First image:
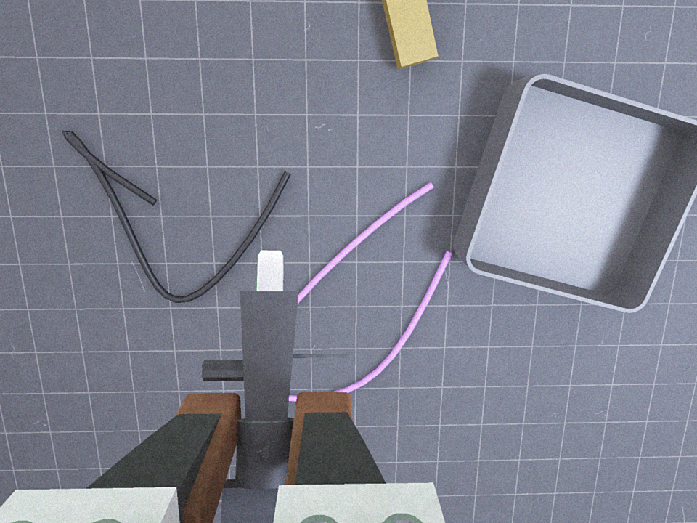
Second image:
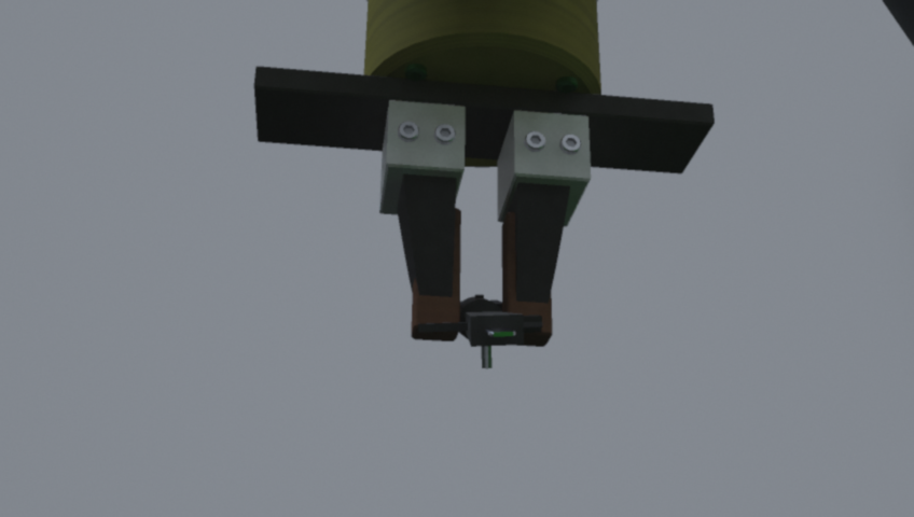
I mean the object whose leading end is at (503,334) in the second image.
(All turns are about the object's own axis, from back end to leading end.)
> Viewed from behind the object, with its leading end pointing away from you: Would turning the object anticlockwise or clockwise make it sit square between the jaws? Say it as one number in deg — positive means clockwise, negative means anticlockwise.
-5.3
